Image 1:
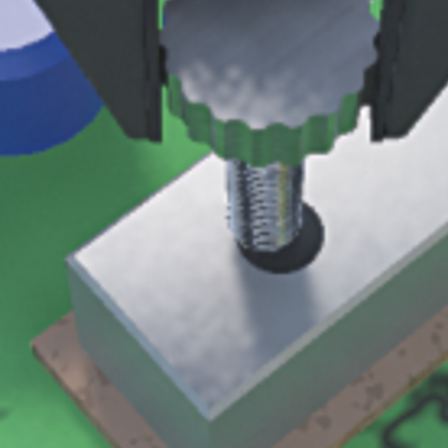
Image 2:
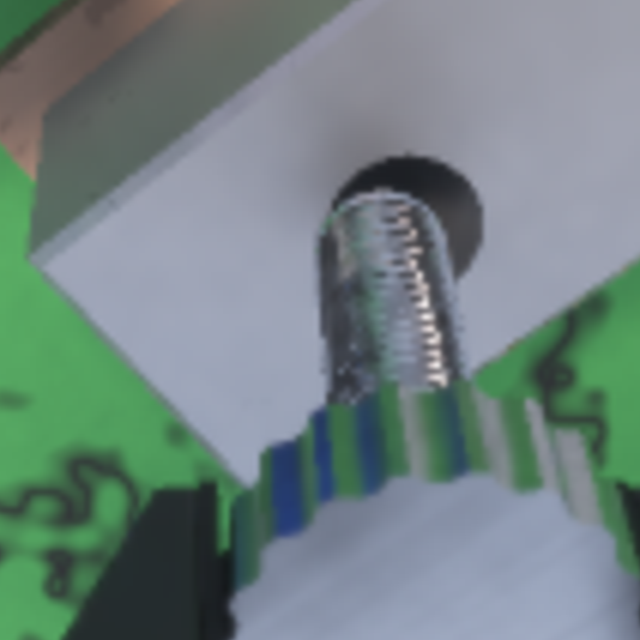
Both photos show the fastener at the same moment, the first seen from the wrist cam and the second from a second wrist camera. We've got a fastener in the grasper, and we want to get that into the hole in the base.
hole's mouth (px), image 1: (280, 233)
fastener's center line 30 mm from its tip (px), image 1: (267, 83)
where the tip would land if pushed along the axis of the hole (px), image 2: (375, 226)
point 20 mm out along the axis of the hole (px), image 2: (436, 387)
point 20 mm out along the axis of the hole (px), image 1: (285, 144)
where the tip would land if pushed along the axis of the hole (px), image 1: (263, 231)
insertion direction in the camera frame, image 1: [0.01, 0.49, 0.87]
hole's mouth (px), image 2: (404, 229)
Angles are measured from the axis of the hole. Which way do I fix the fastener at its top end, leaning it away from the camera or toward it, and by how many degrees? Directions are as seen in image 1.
Away from the camera, 2°
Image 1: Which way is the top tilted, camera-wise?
Toward the camera.
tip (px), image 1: (264, 218)
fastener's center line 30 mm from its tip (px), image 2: (419, 533)
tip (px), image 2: (379, 249)
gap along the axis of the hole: 3.3 mm
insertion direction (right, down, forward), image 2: [0.01, -0.56, 0.83]
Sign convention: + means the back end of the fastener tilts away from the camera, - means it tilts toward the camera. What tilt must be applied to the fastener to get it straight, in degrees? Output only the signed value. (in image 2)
-2
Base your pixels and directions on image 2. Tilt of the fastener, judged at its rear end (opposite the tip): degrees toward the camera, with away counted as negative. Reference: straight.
-2°
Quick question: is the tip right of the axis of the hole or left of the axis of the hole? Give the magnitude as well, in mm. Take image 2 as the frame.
left, 1.7 mm
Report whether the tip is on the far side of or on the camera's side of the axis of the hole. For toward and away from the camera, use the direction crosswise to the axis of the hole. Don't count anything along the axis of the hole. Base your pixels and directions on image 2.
camera's side
